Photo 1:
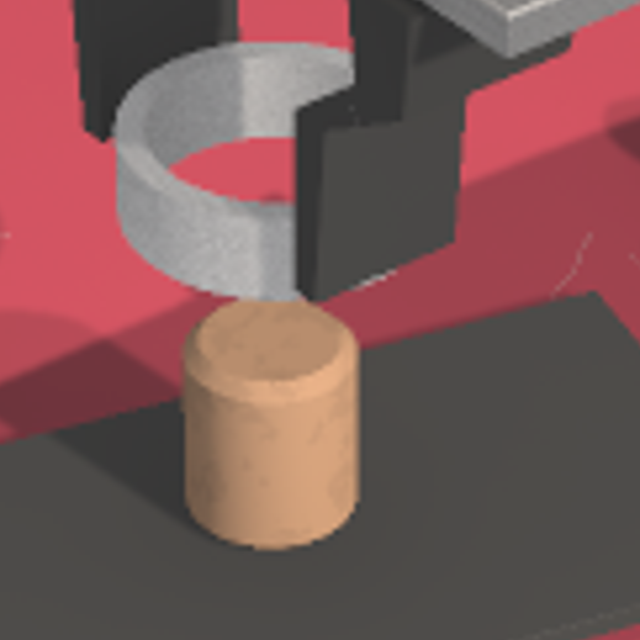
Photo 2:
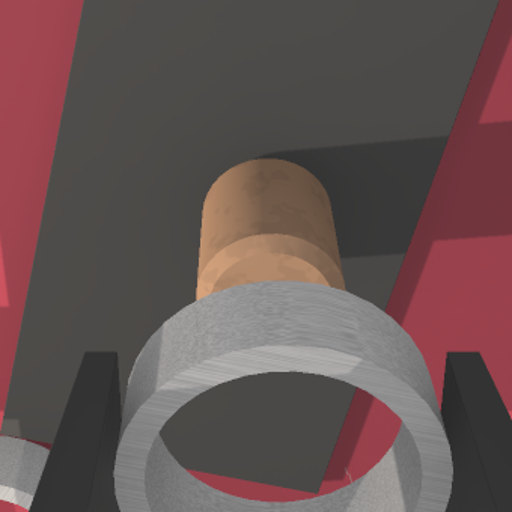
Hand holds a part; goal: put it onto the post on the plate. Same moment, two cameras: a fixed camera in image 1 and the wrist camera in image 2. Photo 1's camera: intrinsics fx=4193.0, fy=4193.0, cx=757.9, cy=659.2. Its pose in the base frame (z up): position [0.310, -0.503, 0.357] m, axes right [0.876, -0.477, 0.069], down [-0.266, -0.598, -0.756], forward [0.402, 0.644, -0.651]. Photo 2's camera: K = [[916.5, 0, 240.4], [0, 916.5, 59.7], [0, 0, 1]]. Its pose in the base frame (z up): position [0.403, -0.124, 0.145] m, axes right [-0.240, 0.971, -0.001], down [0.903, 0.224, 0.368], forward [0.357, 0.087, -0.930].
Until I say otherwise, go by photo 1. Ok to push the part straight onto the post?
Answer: Yes. It's lined up and straight, so push it straight on.
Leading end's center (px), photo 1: (276, 209)
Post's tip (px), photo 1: (270, 338)
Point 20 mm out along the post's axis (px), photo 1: (269, 210)
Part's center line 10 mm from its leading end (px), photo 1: (276, 143)
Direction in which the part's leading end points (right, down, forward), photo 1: [-0.07, 0.76, 0.65]
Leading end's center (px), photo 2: (279, 407)
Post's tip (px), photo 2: (271, 306)
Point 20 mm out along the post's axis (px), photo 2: (276, 402)
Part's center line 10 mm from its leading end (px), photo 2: (282, 467)
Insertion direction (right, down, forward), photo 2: [0.00, -0.37, 0.93]
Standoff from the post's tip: 19.3 mm
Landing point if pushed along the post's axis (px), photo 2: (274, 314)
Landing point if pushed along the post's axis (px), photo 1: (277, 332)
